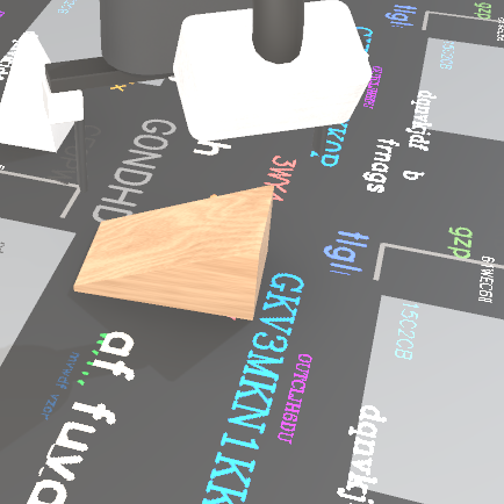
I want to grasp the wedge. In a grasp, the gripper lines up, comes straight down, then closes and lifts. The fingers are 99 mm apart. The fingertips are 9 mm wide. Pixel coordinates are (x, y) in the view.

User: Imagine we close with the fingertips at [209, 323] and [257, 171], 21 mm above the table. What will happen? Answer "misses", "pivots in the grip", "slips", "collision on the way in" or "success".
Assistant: success
